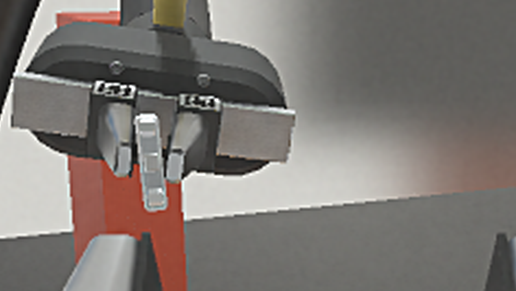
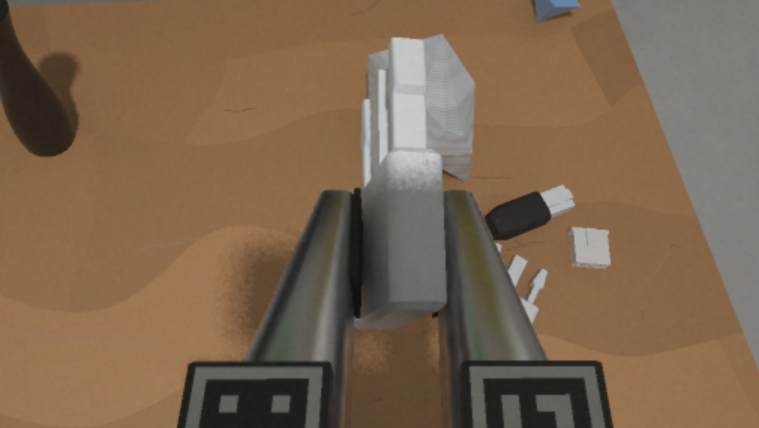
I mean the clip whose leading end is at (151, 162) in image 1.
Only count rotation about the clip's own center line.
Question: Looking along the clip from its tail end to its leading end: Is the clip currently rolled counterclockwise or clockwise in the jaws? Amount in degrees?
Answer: Clockwise, 13°
